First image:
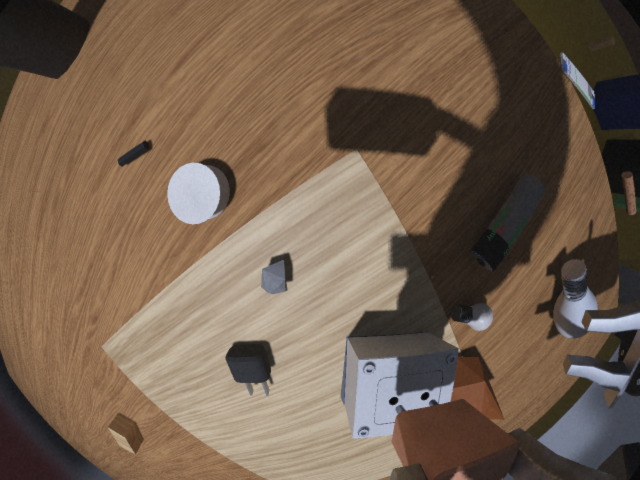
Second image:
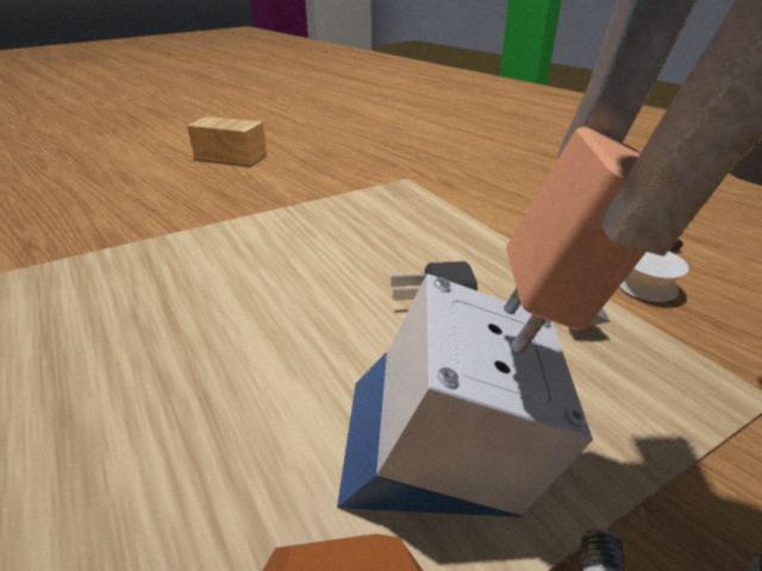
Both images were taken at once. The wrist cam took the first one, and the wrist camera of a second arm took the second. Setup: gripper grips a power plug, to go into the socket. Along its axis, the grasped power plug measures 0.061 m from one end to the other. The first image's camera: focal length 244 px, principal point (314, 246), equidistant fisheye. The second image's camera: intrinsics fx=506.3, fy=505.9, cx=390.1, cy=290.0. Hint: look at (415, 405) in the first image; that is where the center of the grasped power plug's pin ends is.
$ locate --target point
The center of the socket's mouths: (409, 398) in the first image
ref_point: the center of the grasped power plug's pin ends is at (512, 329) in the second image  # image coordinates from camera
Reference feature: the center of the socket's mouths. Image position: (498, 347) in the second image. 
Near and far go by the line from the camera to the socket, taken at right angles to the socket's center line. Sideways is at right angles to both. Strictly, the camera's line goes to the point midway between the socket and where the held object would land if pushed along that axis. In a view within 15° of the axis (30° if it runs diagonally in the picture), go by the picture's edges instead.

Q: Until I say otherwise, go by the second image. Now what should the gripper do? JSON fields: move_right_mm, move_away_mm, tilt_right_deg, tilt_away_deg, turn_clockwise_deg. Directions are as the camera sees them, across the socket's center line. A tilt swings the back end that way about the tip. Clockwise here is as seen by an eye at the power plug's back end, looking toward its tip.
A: {"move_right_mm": -0.5, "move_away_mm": 0.0, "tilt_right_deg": 0, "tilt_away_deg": 0, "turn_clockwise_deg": 0}
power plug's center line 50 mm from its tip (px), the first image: (463, 463)
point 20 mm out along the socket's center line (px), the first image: (423, 416)
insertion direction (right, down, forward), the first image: [0.00, 0.10, 0.99]
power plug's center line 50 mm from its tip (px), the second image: (604, 194)
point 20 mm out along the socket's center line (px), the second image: (529, 301)
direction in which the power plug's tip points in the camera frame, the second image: [-0.36, 0.76, 0.54]
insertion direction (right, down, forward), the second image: [-0.35, 0.76, 0.54]
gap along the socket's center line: 8.6 mm
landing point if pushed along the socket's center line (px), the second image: (499, 348)
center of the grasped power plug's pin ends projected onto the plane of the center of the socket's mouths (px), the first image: (410, 398)
